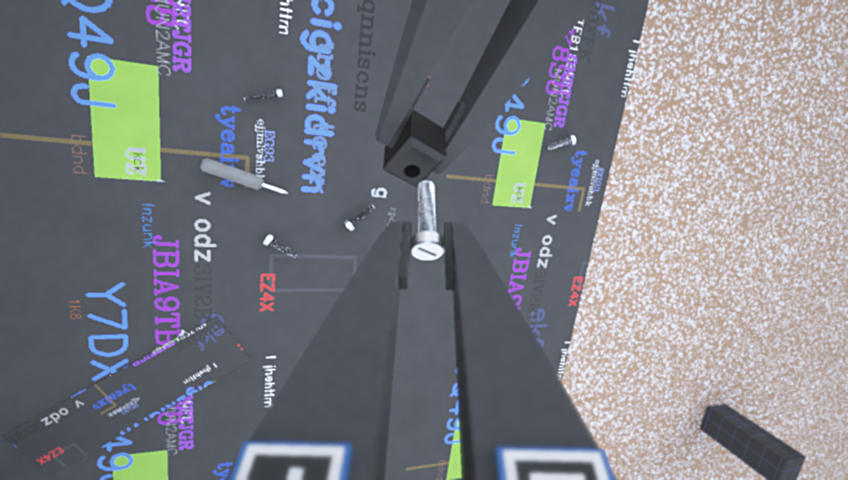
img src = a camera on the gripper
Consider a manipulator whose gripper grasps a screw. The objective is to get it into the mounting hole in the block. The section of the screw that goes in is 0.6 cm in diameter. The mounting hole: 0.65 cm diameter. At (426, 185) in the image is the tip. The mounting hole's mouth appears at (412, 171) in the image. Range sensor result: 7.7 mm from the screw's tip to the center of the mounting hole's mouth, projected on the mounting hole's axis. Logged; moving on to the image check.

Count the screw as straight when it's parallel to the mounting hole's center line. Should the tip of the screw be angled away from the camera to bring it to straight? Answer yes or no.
yes

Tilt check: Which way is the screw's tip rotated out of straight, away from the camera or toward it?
The tip is rotated 4.9° toward the camera.

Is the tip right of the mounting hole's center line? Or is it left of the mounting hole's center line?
right

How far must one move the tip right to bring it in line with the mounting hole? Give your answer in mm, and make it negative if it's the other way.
-5.4

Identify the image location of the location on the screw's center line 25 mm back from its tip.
(427, 241)

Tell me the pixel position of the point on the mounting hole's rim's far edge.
(412, 177)

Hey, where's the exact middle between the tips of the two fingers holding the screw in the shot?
(427, 228)

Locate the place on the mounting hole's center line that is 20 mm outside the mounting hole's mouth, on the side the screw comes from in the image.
(411, 209)

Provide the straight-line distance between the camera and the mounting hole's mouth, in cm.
16.8 cm

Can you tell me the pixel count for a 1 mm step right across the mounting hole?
2.6

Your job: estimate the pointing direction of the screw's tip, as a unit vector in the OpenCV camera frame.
[-0.01, -0.82, 0.58]

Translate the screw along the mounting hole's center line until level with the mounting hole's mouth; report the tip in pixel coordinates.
(426, 171)

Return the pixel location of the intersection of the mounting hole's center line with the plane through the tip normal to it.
(411, 185)

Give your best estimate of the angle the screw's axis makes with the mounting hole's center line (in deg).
5.0°
